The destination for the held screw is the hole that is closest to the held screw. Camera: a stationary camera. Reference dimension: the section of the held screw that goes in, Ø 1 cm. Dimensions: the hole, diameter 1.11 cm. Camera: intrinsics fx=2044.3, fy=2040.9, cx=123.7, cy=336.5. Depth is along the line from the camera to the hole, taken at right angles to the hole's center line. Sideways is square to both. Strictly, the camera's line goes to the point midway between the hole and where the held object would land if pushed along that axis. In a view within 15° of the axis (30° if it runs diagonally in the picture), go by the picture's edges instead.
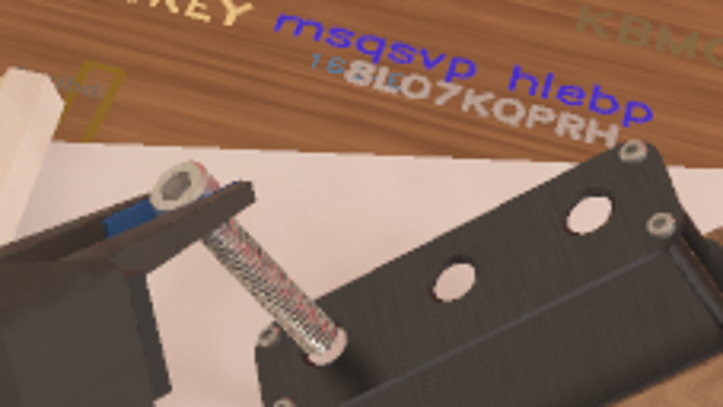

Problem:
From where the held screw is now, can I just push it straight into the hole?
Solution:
Yes. It's lined up and straight, so slide it straight in.
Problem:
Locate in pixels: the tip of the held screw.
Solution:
(321, 339)
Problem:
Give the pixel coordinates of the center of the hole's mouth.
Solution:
(324, 342)
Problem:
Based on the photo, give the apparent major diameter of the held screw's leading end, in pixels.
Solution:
39 px
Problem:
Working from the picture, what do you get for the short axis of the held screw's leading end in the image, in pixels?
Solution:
27 px
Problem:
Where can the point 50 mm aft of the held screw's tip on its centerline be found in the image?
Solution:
(213, 226)
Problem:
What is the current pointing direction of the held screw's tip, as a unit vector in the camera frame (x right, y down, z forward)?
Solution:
[0.56, 0.53, 0.64]
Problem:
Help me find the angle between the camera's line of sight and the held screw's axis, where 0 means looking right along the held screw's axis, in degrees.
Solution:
46 deg
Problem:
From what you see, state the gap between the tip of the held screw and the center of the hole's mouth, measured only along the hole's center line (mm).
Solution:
1.7 mm
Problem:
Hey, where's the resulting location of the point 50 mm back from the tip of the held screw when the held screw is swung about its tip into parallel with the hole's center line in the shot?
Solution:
(214, 225)
